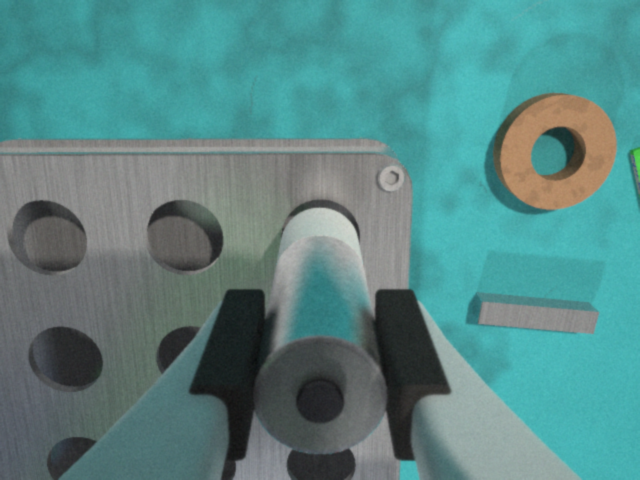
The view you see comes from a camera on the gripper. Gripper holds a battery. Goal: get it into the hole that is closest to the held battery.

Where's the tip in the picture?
(319,244)

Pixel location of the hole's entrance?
(320,237)

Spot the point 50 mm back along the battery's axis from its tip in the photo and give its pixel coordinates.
(319,345)

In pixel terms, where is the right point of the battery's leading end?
(358,244)

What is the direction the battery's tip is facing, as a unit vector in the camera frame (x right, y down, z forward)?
[0.00, -0.31, 0.95]

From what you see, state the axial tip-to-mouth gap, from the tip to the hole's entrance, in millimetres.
5.3 mm

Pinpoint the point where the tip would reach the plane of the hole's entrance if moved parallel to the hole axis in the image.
(319,237)

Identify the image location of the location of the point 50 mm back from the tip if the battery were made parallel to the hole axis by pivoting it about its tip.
(319,345)
